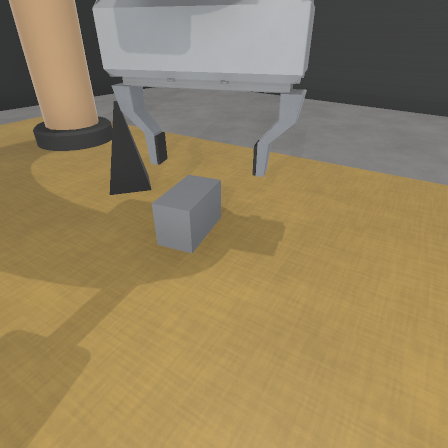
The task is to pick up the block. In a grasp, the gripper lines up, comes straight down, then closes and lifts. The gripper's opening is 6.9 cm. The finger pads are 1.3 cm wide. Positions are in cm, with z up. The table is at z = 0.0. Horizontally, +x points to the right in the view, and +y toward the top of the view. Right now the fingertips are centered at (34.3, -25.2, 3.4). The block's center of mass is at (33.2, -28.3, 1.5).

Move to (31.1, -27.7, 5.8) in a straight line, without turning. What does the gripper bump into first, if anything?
Nothing
